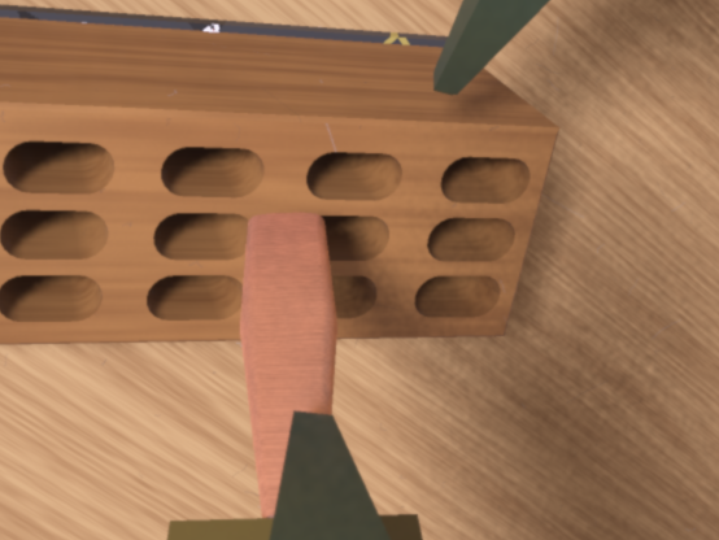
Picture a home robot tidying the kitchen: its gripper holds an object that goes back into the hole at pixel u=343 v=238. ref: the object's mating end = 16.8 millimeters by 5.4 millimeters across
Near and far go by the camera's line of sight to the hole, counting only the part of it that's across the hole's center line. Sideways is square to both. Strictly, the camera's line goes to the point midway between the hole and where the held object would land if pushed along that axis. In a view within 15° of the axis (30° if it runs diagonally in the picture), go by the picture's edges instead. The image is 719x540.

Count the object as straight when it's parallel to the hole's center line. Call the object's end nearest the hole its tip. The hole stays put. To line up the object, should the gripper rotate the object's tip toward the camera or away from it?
Rotate the tip 15° toward the camera.
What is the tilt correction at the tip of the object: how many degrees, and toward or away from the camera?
15° toward the camera
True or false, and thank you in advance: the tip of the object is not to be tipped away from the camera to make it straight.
True
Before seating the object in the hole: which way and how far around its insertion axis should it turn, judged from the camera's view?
clockwise 9°
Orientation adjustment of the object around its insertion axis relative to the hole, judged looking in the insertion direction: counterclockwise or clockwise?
clockwise
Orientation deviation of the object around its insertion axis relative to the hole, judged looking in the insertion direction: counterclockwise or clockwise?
counterclockwise
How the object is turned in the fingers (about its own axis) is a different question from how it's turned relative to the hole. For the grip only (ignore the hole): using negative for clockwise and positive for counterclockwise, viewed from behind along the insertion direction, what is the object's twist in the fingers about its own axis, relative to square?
9°
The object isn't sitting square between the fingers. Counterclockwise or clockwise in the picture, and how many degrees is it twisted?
Counterclockwise, 9°
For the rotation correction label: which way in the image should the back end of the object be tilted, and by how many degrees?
Right, 8°
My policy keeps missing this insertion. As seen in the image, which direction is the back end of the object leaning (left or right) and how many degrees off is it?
Left, 8 degrees
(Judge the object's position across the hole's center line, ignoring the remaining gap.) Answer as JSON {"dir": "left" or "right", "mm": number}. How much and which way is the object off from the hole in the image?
{"dir": "left", "mm": 9}
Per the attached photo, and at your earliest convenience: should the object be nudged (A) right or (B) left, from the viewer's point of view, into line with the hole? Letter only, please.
A
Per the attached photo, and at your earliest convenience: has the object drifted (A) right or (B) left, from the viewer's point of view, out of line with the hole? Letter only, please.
B
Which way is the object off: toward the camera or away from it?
Toward the camera, 20 mm.
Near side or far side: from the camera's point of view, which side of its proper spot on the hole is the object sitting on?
Near side
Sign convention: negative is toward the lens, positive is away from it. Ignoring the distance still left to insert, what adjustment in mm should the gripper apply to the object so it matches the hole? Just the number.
20
